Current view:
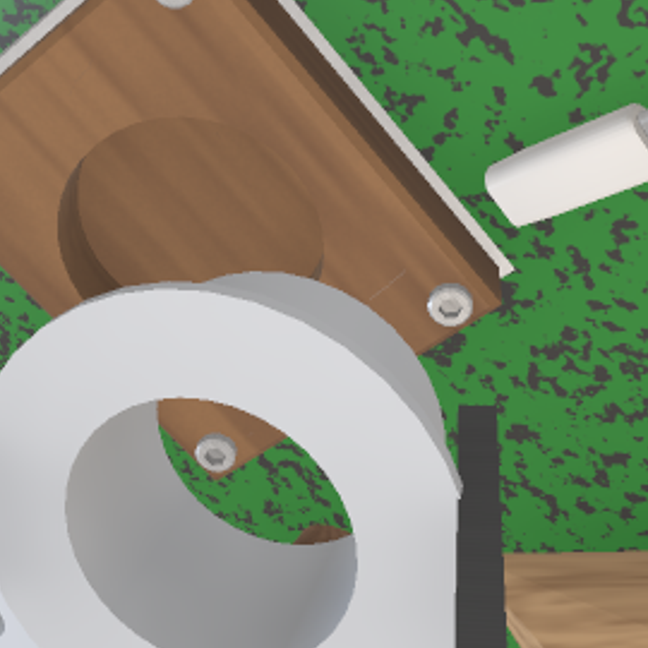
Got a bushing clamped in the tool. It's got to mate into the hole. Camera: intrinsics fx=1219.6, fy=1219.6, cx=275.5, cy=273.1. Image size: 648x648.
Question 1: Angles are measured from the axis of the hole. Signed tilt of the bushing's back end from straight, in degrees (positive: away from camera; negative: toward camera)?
-5°

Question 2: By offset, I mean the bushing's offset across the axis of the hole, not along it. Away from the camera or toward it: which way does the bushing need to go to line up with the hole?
away

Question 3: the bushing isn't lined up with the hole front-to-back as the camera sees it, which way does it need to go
back, away from the camera

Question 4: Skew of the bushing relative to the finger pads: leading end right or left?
right

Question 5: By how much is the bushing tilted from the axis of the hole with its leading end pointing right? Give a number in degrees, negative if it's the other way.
12

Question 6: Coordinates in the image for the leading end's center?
x=278, y=429

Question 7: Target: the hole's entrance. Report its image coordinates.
x=189, y=244

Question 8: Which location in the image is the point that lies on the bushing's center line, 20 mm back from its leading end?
x=219, y=519

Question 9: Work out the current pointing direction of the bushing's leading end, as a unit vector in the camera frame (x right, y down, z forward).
[0.30, -0.33, 0.89]

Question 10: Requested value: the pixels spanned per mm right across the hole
6.7

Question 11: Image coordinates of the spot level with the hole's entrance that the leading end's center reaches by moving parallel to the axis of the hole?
x=317, y=244
